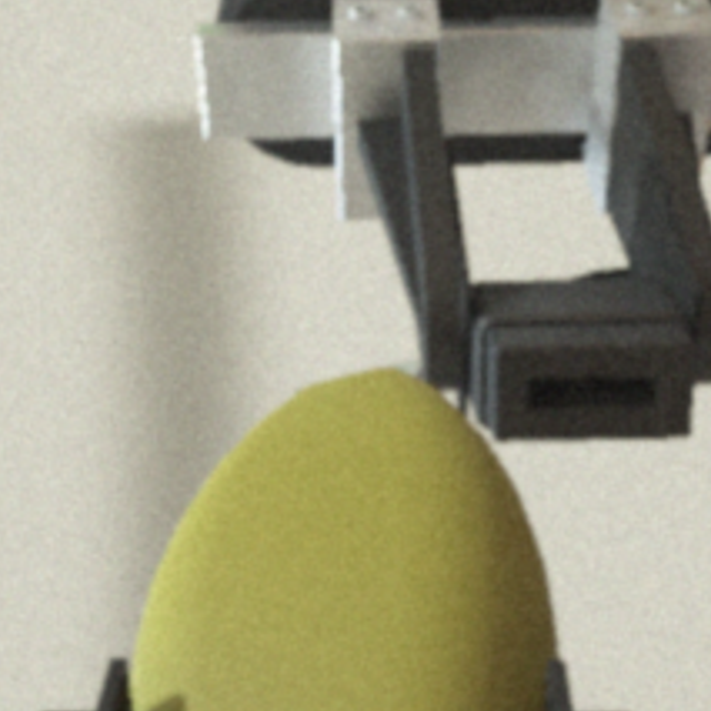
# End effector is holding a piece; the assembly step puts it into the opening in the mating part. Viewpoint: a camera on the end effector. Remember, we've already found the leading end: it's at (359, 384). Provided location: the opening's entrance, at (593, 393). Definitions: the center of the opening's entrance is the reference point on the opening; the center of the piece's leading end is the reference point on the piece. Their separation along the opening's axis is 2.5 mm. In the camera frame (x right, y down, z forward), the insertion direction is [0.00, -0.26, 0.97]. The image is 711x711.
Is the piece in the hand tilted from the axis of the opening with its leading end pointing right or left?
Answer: right
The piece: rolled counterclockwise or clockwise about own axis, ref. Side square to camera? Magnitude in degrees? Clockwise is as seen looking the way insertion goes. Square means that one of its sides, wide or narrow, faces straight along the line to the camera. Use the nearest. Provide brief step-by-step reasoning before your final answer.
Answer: Across its leading end, its midline runs from (302, 398) to (417, 370)
Square to the camera, that would run from (299, 381) to (419, 387)
So it's rolled about 19° counterclockwise
So: counterclockwise, 19°
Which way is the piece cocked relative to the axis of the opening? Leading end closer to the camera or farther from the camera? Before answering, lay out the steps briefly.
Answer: Leading end at (359, 384)
50 mm back along its center line: (343, 692)
If it were straight, that would be at (363, 603)
The difference has a component of 87.3 px farther from the camera
At about 10.98 px/mm, that's 87.3 / 10.98 = 8.0 mm
Its back end leans asin(8.0 / 50) = 9° that way, so its leading end points closer to the camera
So: closer
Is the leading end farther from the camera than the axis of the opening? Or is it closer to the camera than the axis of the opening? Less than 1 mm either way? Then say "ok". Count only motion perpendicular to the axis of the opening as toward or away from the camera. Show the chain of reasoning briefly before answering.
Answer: Leading end at (359, 384), opening at (593, 393)
Gap along the axis ≈ 2.5 mm
Pushed straight in, it lands at (359, 377)
Its miss has a component of 75.1 px closer to the camera
Scale that way ≈ 7.81 px/mm
Offset = 75.1 / 7.81 = 9.6 mm
So: closer
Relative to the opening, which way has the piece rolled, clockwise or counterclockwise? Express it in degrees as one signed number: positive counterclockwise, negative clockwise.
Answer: 16
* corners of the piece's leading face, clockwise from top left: (298, 388), (413, 359), (420, 381), (306, 409)
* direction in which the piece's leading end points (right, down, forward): [0.03, -0.42, 0.91]
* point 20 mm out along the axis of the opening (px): (628, 461)
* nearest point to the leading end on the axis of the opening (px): (597, 401)
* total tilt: 10°
